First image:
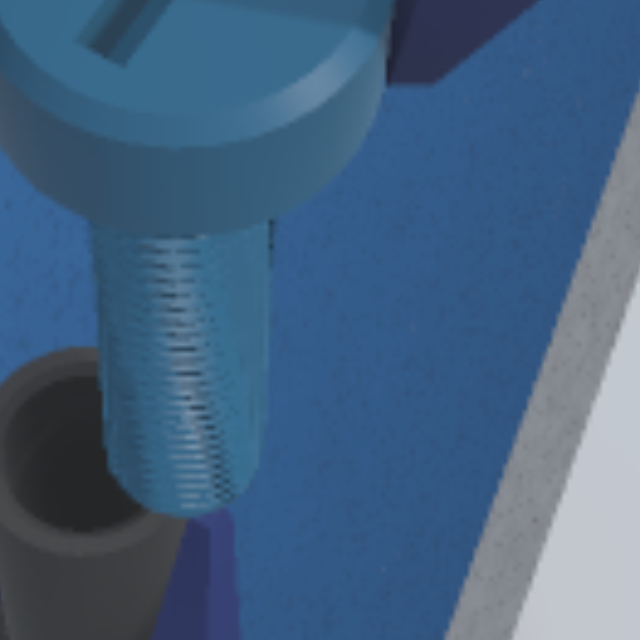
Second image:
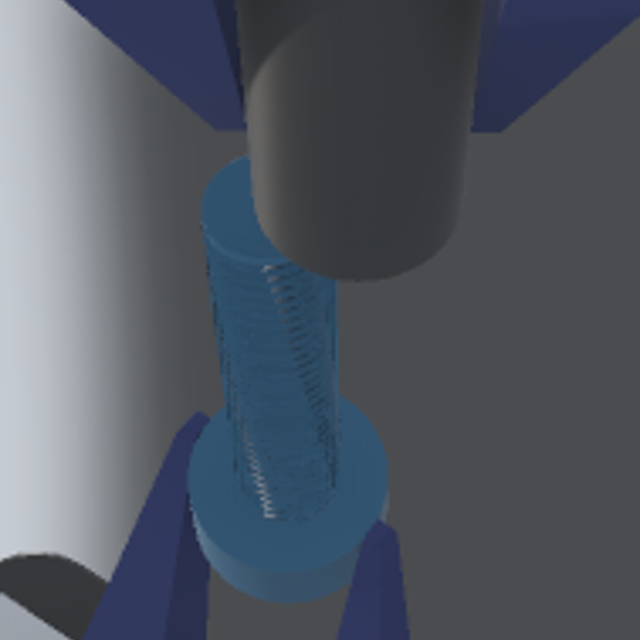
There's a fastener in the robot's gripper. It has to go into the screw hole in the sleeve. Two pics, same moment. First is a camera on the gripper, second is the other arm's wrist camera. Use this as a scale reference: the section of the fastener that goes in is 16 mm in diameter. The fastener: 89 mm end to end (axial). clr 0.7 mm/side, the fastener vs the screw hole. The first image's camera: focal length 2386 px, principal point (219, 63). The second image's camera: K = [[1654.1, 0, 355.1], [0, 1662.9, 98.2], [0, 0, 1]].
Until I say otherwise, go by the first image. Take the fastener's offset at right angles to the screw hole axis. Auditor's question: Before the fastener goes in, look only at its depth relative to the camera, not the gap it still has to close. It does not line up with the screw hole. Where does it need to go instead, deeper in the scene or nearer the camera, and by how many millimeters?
Deeper in the scene, 4 mm
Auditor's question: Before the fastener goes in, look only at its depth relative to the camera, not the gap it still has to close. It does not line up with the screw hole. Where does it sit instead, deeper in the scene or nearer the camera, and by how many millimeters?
Nearer the camera, 4 mm
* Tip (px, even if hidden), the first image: (184, 446)
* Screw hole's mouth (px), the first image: (84, 448)
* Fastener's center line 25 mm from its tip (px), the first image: (183, 341)
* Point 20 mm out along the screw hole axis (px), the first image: (76, 368)
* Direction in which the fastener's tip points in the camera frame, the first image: [-0.01, 0.52, 0.85]
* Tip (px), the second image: (267, 204)
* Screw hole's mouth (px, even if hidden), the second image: (358, 189)
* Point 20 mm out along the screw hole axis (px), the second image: (358, 281)
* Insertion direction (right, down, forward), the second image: [0.00, -0.59, -0.80]
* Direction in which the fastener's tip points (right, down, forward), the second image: [0.00, -0.59, -0.80]
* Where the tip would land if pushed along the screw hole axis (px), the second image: (264, 166)
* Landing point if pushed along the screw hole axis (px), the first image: (185, 475)
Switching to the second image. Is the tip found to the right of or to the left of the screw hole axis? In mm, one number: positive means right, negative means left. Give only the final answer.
-10
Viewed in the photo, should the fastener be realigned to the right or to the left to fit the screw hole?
Right
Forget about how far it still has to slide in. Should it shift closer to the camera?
Yes
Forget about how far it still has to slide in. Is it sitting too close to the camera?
No
